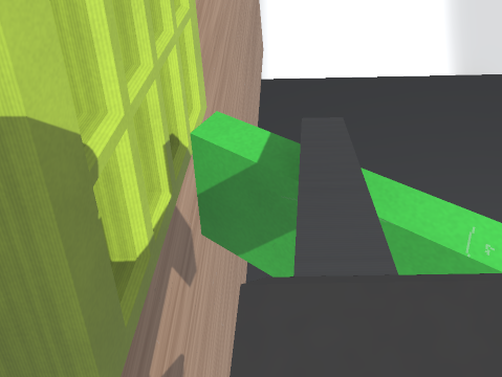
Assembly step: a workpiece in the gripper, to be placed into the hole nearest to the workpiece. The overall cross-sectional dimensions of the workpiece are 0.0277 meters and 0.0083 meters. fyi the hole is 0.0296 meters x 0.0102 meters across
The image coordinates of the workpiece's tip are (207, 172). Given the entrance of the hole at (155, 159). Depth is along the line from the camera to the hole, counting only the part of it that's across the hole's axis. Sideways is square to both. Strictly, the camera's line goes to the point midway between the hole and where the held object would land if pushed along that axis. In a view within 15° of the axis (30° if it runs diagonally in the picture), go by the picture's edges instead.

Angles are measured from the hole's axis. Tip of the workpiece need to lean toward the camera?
Yes
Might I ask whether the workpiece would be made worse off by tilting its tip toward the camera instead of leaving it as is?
No
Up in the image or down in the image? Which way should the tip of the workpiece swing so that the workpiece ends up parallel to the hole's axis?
down
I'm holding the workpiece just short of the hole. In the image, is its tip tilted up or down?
Up
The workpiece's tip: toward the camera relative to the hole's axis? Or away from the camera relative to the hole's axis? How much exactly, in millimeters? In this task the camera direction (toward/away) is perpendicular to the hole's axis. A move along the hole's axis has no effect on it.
toward, 1 mm
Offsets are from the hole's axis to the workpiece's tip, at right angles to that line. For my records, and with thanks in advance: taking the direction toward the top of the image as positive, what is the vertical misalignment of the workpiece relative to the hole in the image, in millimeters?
-3 mm
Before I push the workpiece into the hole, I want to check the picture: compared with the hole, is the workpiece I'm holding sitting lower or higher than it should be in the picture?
lower
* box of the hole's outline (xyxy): [137, 90, 169, 227]
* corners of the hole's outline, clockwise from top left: (153, 90), (169, 191), (156, 227), (137, 119)
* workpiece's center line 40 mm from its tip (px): (380, 258)
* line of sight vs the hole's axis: 72 degrees
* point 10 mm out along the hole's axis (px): (199, 158)
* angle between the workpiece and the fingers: 60 degrees
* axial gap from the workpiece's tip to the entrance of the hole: 12 mm
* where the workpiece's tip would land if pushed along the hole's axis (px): (152, 173)
